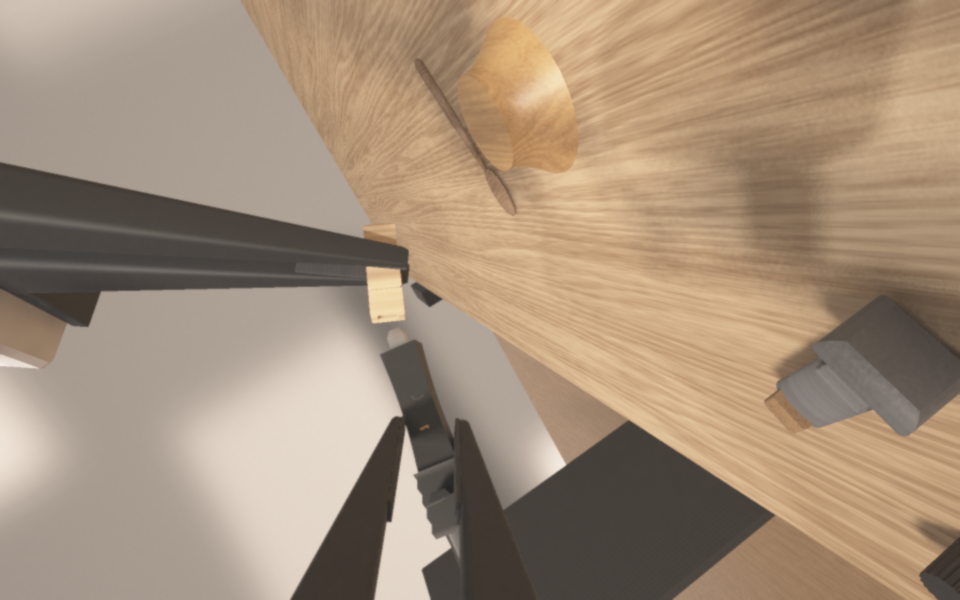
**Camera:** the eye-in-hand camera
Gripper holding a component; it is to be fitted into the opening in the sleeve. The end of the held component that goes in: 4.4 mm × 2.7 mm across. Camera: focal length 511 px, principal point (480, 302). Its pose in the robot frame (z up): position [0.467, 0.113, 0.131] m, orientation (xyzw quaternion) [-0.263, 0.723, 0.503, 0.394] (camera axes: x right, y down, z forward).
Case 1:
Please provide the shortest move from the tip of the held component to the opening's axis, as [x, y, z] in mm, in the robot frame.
[0.3, -3.3, 0.8]
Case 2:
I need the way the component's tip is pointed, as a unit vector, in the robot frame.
[0.98, -0.03, -0.22]
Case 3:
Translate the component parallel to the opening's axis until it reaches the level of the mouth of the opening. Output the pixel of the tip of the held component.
(393, 320)
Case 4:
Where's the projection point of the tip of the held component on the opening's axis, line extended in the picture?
(389, 326)
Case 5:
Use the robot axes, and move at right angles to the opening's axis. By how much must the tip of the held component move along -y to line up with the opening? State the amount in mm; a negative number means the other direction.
3.3
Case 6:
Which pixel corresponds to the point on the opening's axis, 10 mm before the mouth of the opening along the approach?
(391, 355)
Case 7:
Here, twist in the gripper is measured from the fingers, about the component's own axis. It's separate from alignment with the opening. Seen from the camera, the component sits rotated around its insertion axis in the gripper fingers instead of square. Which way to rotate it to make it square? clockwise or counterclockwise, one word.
clockwise
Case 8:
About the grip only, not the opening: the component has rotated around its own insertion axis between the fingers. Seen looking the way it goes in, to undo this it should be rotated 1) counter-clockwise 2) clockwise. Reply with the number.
2
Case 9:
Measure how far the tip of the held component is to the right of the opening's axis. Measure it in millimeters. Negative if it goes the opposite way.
1.3
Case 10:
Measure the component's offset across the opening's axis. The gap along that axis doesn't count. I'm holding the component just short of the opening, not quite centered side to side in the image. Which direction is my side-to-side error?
Rightward.
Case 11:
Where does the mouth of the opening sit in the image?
(388, 317)
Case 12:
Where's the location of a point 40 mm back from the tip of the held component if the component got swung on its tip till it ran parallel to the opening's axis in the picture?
(411, 494)
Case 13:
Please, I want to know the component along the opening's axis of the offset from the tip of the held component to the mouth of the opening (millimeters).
2.5 mm
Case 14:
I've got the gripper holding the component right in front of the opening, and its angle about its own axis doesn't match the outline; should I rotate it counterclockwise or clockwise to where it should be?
Rotate it 19° clockwise.
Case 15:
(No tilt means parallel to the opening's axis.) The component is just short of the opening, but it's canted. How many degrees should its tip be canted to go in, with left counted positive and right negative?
-12°
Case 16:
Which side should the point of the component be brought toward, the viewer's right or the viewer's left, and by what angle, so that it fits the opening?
The viewer's right, 12°
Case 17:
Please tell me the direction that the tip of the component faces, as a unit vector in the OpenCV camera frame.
[-0.36, -0.88, 0.31]
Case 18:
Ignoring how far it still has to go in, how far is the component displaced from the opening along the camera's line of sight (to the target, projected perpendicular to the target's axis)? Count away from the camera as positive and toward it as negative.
+3.1 mm
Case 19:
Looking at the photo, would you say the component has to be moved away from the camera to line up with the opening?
No
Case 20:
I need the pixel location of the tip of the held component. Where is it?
(394, 329)
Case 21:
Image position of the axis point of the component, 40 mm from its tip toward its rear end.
(447, 484)
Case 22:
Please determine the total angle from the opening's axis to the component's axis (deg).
12 degrees
